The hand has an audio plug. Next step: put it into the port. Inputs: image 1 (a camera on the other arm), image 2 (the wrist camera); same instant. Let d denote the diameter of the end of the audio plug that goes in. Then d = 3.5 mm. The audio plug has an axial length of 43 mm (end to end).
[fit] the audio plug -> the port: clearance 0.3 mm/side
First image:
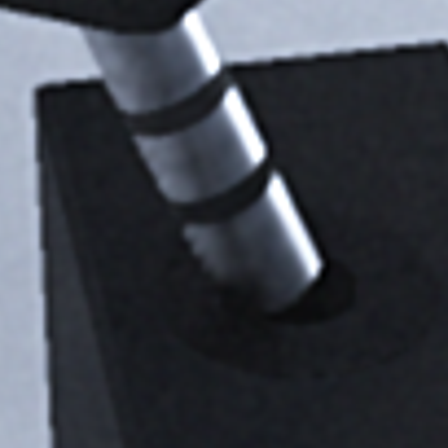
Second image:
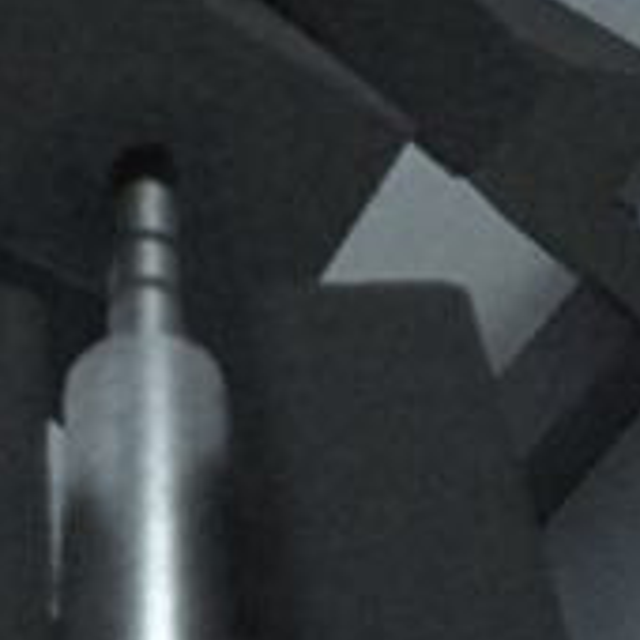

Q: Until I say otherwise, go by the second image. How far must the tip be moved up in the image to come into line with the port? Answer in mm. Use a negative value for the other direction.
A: 1.2

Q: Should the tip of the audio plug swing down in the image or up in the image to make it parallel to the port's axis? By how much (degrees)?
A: down, 15°

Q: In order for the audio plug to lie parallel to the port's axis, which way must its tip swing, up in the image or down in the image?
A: down
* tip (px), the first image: [274, 291]
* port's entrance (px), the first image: [299, 289]
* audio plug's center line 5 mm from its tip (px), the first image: [214, 171]
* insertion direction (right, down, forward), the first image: [-0.02, 0.89, 0.46]
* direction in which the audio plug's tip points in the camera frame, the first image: [0.37, 0.83, 0.42]
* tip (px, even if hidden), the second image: [145, 203]
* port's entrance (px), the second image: [142, 177]
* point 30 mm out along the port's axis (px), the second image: [379, 477]
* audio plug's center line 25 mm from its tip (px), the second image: [146, 589]
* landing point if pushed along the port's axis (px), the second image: [142, 199]
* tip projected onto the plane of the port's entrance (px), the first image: [274, 305]
